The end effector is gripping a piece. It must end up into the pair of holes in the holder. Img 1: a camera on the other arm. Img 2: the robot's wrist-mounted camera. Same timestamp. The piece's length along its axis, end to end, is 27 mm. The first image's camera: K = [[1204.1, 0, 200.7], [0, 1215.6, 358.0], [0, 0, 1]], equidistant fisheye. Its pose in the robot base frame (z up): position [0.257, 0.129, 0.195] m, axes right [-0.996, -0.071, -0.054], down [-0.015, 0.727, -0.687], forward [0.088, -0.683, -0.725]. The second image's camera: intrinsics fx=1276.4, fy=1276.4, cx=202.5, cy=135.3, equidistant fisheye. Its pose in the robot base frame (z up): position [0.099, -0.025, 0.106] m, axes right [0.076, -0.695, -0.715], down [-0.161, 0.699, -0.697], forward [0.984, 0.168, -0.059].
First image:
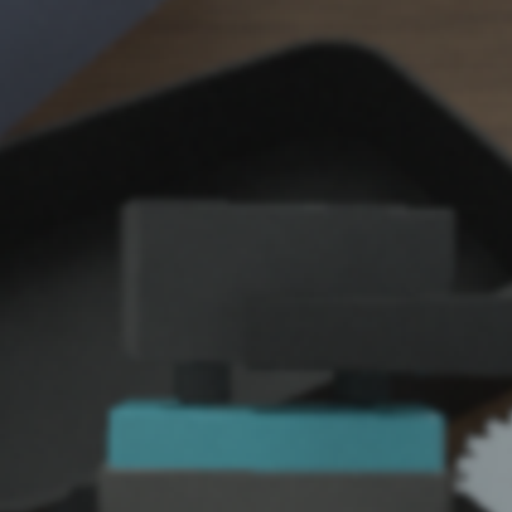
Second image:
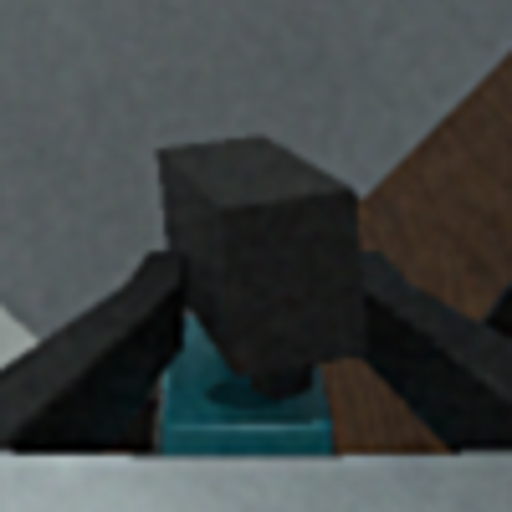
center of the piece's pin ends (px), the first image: [282, 401]
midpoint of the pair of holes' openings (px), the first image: [274, 408]
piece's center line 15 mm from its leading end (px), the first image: [285, 291]
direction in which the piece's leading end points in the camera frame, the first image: [-0.02, 0.99, 0.11]
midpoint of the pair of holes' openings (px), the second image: [244, 364]
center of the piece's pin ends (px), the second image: [261, 360]
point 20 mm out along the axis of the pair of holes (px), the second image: [244, 220]
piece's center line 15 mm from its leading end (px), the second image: [252, 253]
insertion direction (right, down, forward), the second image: [0.00, 0.99, 0.16]
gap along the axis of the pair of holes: 0.9 mm
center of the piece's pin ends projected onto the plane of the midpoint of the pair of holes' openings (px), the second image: [261, 367]
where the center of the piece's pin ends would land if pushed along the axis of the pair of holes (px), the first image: [282, 408]
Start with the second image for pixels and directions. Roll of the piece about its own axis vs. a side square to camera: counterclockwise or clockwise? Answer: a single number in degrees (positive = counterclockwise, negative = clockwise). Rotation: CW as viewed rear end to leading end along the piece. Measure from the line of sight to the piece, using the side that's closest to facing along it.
+12
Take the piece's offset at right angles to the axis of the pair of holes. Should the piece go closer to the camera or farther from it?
Farther
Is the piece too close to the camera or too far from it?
Too close
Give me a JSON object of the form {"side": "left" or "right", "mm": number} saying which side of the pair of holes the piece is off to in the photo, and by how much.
{"side": "right", "mm": 2.4}
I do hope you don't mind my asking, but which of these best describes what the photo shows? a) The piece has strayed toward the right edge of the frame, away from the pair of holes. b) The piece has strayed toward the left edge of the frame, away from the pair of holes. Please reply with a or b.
a
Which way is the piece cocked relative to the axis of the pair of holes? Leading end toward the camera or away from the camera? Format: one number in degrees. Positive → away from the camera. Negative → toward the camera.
0
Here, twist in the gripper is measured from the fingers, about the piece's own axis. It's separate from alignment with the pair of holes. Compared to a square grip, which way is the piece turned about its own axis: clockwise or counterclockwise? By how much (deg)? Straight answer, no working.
12 deg counterclockwise
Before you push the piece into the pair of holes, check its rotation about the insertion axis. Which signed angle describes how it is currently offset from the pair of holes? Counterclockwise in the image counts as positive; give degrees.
+12°
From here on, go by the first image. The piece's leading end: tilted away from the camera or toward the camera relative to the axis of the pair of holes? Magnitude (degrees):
5 deg away
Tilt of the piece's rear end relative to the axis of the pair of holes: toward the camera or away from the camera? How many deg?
5 deg toward
